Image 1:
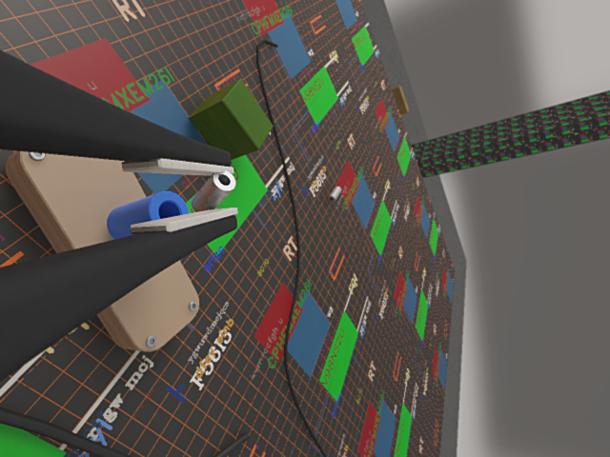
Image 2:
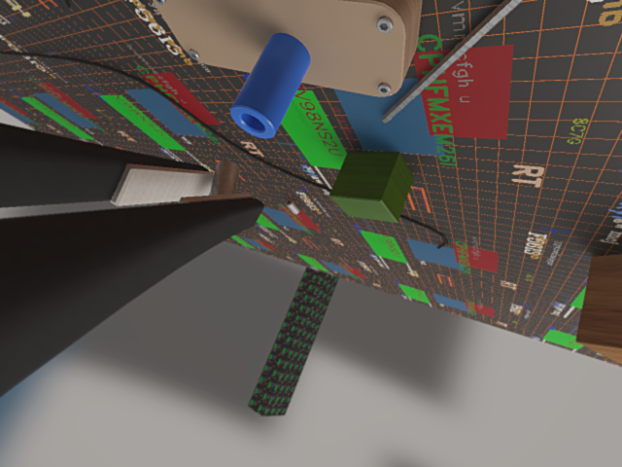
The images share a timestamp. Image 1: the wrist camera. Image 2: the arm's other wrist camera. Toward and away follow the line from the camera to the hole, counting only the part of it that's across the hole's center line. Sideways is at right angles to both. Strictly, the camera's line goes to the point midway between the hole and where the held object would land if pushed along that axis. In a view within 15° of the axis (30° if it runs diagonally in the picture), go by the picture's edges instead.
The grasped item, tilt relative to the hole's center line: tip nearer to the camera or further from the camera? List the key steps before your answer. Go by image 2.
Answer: If it were straight, the grasped item would be seen about 72° from end-on
It's seen about 56° from end-on
Its tail end leans 72 - 56 = 16° nearer to the camera, so its tip points further from the camera
Final answer: Further

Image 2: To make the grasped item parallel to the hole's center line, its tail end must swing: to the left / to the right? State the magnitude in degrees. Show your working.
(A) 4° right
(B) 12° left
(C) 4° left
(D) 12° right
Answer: Tip at [228, 167]
10 mm back along its center line: [222, 195]
If it were straight, that would be at [213, 195]
The difference has a component of 7.6 px to the right
At about 3.55 px/mm, that's 7.6 / 3.55 = 2.1 mm
Its tail end leans asin(2.1 / 10) = 12° that way, so its tip points to the left
Final answer: B

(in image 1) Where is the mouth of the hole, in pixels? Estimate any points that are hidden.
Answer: [170, 213]

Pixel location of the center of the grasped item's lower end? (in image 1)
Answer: [202, 205]

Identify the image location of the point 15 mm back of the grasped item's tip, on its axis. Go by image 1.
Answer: [221, 183]

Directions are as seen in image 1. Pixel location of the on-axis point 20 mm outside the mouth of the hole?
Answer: [207, 202]

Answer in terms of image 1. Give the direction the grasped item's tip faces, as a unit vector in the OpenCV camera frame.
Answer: [-0.60, 0.38, 0.71]

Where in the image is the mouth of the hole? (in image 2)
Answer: [252, 123]

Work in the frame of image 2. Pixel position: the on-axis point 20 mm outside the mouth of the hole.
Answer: [223, 177]

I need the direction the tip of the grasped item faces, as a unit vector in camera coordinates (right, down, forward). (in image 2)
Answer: [0.08, -0.90, 0.43]

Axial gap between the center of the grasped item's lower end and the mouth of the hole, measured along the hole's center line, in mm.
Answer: 16.4 mm

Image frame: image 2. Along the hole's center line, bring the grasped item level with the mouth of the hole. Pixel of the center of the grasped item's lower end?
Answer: [251, 124]

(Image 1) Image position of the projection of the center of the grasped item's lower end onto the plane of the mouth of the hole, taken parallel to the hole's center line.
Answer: [172, 213]
